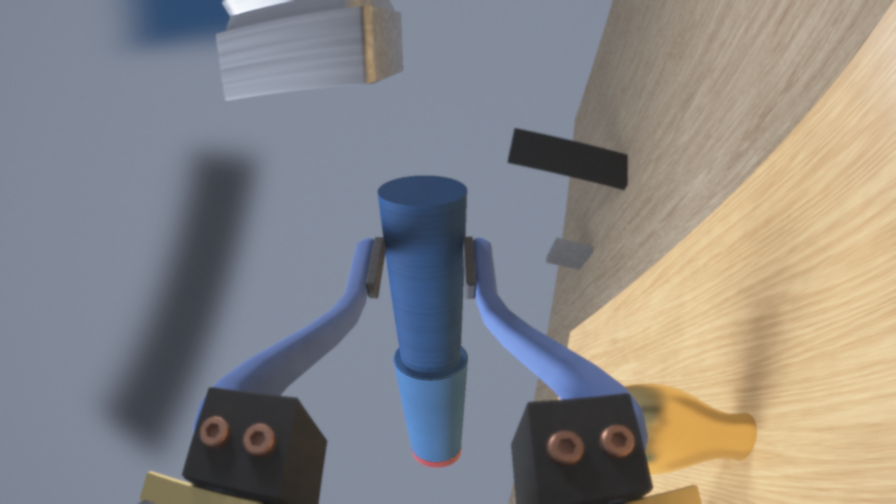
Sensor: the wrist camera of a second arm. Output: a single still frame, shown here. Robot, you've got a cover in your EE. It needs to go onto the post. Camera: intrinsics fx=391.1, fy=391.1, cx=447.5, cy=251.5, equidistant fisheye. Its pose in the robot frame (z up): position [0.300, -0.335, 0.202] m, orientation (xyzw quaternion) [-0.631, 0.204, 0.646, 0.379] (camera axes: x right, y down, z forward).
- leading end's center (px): [317, 82]
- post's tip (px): [422, 189]
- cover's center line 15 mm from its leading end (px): [311, 11]
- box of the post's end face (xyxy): [377, 175, 466, 205]
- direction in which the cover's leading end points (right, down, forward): [0.02, 0.85, 0.52]
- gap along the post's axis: 26 mm
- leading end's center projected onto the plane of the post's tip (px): [334, 189]
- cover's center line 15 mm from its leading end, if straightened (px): [309, 11]

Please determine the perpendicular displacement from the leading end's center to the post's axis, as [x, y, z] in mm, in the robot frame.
[1.7, 4.0, -20.4]

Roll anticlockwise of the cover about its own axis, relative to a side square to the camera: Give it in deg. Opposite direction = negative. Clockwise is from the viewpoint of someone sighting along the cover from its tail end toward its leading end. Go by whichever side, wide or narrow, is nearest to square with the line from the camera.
-25

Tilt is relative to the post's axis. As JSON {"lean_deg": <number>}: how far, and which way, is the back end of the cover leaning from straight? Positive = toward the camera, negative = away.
{"lean_deg": -9}

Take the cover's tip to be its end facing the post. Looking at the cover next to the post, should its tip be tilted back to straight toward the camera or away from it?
Its tip should be tilted back away from the camera.

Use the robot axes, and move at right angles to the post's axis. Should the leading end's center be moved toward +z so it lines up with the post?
no

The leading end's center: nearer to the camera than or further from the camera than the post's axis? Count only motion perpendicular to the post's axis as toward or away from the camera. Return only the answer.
further

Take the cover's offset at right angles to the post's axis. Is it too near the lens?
No

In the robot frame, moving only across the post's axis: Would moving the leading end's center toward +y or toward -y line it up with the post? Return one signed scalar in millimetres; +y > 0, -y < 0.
+4

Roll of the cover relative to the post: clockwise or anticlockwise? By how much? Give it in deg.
clockwise, 6°

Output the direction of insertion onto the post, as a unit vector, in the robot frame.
[-1.00, 0.00, -0.08]
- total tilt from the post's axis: 9°
